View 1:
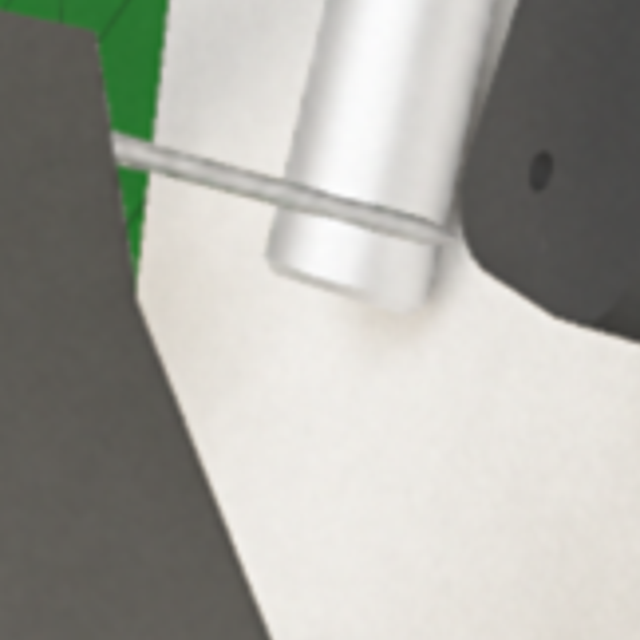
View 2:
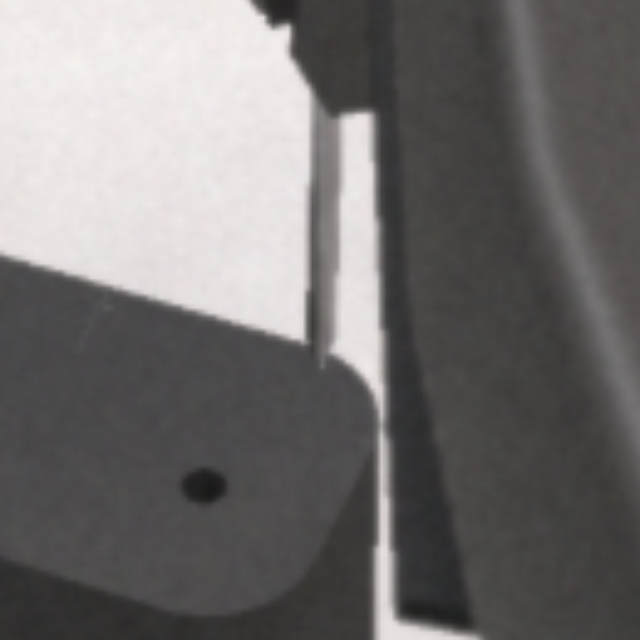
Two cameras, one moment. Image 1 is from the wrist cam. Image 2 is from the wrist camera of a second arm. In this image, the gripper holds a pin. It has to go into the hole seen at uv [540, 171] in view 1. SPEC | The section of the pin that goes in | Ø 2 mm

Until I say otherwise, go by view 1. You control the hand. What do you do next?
Tilt the pin's tail end 2° toward the camera, pivoting on its tip. Move the pin 7 mm up in the image and 5 mm away from the camera. Then push it straight in.
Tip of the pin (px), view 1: [460, 241]
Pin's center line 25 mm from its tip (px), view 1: [135, 153]
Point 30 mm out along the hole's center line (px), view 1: [179, 60]
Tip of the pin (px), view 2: [320, 367]
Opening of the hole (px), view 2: [204, 486]
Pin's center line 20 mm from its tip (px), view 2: [325, 150]
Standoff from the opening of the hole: 8 mm
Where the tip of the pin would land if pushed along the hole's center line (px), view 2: [319, 450]
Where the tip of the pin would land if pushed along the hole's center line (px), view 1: [557, 269]

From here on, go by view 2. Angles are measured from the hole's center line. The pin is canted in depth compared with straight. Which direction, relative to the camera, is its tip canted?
Away from the camera

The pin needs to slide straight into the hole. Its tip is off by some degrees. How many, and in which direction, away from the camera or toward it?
3 degrees, away from the camera.

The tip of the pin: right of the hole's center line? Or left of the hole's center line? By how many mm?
Right, 8 mm

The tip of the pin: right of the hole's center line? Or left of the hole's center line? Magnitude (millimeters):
Right, 8 mm
